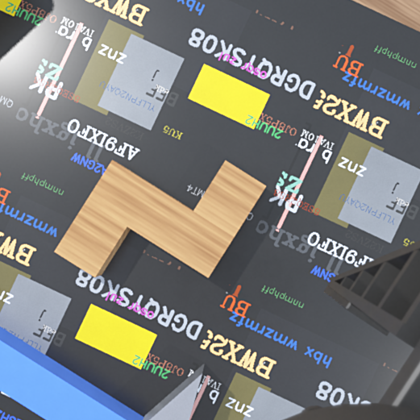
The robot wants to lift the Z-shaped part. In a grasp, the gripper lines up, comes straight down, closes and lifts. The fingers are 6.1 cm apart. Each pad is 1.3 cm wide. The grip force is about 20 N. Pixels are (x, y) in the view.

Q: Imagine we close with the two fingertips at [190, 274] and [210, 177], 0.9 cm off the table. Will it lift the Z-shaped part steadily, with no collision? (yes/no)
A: no
